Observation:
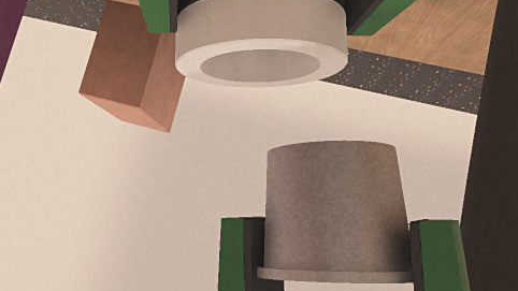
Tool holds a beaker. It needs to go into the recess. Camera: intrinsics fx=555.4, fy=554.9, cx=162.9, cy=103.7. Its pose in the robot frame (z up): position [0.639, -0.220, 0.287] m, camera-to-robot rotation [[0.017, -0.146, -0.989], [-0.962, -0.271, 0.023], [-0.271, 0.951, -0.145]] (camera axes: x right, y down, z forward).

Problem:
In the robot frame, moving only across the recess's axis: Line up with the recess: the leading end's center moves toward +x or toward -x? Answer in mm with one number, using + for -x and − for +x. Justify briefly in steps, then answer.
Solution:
Move to the right ≈ -15.6 mm, along [0.24, -0.94, -0.26]
Move away from the viewer ≈ 6.8 mm, along [-0.97, -0.25, 0.00]
x: -15.6 × 0.24 + 6.8 × -0.97 = -10.3 mm
So: 10.3
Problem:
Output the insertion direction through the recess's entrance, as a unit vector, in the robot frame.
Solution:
[-0.07, 0.25, -0.97]
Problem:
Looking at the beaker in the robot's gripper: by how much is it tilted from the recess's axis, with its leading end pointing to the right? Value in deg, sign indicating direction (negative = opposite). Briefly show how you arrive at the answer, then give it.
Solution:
Leading end at (329, 151)
20 mm back along its center line: (335, 243)
If it were straight, that would be at (333, 243)
The difference has a component of 2.0 px to the right
At about 4.84 px/mm, that's 2.0 / 4.84 = 0.4 mm
Its tail end leans asin(0.4 / 20) = 1° that way, so its leading end points to the left
So: -1
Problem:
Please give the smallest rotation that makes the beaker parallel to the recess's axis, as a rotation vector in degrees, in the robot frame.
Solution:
[-1, -2, 0]
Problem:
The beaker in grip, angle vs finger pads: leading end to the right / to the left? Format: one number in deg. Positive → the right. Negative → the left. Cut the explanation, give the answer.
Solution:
-2
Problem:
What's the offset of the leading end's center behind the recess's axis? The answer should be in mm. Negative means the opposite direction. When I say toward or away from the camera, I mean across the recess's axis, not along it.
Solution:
-6.8
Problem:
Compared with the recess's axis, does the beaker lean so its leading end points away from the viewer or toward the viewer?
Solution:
Away
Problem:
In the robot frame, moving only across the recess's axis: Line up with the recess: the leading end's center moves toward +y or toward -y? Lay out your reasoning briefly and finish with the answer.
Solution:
Move to the right ≈ -15.6 mm, along [0.24, -0.94, -0.26]
Move away from the viewer ≈ 6.8 mm, along [-0.97, -0.25, 0.00]
y: -15.6 × -0.94 + 6.8 × -0.25 = 13.0 mm
So: +y
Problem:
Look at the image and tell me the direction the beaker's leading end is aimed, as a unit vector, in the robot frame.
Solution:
[-0.10, 0.26, -0.96]
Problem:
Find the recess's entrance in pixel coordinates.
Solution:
(259, 67)
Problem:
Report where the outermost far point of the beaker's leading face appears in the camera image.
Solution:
(326, 160)
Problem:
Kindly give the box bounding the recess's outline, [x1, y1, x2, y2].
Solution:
[200, 49, 320, 82]
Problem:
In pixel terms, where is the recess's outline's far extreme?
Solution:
(262, 82)
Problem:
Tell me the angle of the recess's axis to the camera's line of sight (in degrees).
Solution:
74°
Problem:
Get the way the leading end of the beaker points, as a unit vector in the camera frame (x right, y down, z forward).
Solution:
[0.01, -0.97, 0.25]
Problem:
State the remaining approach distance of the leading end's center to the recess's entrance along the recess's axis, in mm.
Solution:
22.2 mm
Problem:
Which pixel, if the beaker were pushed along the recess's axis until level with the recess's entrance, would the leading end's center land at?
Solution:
(325, 56)
